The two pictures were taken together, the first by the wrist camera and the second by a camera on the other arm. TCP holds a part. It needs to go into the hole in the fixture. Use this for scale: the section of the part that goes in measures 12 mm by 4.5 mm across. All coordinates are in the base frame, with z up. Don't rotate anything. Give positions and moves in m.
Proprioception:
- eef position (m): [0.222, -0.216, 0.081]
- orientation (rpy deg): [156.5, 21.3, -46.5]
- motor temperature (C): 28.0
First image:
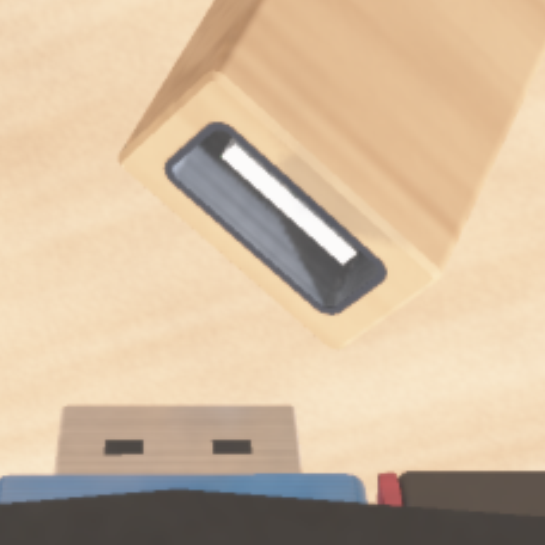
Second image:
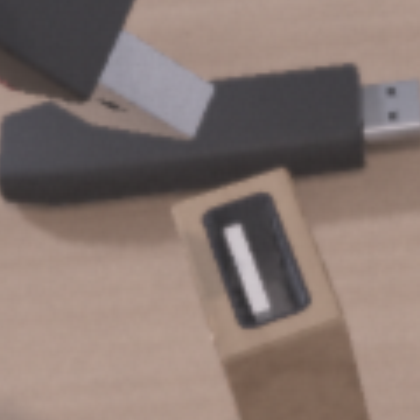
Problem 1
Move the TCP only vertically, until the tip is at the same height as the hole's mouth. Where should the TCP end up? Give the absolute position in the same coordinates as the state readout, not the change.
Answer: [0.222, -0.216, 0.059]

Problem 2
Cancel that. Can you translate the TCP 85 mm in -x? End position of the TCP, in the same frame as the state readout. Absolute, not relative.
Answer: [0.137, -0.216, 0.081]
